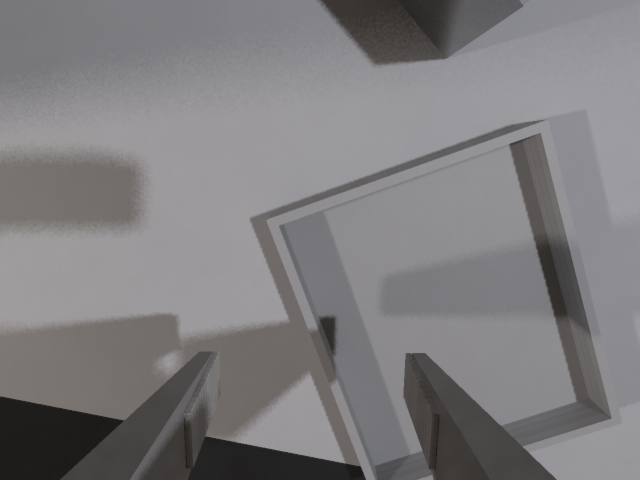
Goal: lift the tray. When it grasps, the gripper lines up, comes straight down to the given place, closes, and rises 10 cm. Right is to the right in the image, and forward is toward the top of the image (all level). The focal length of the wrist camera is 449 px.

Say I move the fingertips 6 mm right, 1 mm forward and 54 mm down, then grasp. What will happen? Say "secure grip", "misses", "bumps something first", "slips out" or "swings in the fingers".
secure grip

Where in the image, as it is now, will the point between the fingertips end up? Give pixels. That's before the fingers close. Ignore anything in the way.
(327, 312)

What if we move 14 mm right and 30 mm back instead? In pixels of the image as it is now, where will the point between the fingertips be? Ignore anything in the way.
(352, 452)

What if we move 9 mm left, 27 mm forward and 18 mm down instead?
(286, 282)
